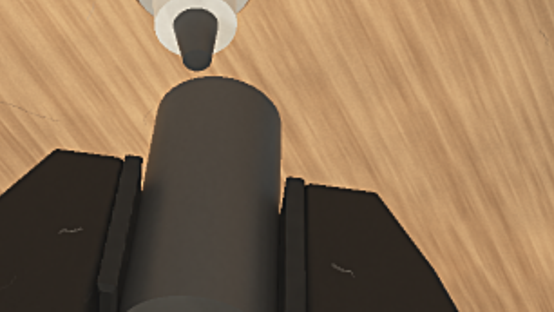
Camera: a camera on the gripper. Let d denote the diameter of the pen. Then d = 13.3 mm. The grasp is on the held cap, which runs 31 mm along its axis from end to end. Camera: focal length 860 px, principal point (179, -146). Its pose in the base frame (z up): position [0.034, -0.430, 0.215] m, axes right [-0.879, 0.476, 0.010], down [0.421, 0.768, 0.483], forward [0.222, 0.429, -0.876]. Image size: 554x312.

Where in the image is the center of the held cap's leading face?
(218, 122)

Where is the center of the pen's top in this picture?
(197, 60)

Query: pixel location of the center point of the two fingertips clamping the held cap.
(209, 208)

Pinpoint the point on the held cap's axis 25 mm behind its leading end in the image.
(200, 296)

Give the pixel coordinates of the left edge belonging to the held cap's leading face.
(156, 119)

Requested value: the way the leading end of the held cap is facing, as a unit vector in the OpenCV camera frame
[0.12, -0.48, 0.87]

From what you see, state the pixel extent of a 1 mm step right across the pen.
7.2

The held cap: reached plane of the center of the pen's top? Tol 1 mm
no

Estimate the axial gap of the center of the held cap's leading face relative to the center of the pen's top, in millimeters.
7.6 mm

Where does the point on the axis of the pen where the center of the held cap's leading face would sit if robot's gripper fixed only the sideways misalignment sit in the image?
(198, 100)

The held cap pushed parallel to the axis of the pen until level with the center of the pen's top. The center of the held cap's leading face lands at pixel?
(216, 81)

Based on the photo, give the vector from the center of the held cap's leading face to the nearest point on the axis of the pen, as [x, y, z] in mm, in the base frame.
[0.5, -4.7, 0.0]

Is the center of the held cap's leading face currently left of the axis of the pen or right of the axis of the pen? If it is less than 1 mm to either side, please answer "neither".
right

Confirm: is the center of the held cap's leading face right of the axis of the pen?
yes

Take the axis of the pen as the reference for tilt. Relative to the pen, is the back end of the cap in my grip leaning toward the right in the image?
No

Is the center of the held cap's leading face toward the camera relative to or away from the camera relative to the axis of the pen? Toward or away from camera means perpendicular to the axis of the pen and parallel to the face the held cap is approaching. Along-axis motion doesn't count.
away

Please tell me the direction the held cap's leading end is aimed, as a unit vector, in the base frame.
[-0.11, 0.07, -0.99]

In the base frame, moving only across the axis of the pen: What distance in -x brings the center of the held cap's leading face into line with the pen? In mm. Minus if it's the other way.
-0.5

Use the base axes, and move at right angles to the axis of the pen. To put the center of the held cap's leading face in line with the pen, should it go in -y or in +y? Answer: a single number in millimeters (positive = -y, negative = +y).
4.7

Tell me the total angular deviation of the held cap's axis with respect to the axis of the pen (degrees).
7°
